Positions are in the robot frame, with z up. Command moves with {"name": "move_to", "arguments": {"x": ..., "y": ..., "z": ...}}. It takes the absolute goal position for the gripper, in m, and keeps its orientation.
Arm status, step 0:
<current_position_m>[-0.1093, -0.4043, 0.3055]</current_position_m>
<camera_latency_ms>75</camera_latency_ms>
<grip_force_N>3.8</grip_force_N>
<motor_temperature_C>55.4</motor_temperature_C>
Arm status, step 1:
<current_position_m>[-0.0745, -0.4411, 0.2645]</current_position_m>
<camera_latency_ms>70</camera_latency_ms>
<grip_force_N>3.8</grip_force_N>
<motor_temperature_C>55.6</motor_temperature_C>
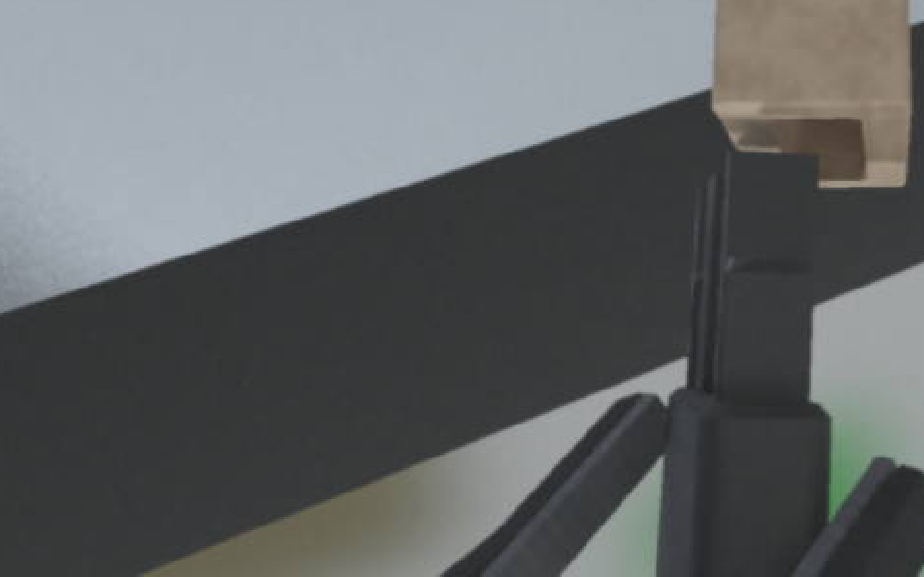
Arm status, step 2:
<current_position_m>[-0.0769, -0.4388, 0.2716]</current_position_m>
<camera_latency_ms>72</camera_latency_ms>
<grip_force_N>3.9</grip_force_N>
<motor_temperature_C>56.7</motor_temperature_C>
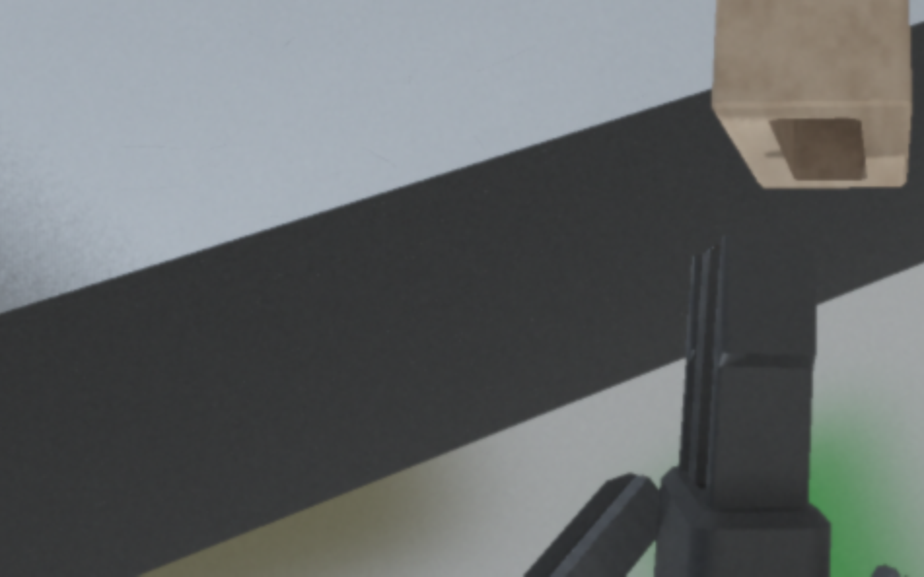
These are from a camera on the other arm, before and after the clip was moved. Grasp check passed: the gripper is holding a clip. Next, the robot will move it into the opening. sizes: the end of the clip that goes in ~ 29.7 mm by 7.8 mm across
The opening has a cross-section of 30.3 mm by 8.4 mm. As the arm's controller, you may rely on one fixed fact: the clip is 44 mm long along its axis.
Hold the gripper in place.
{"name": "move_to", "arguments": {"x": -0.0769, "y": -0.4388, "z": 0.2716}}
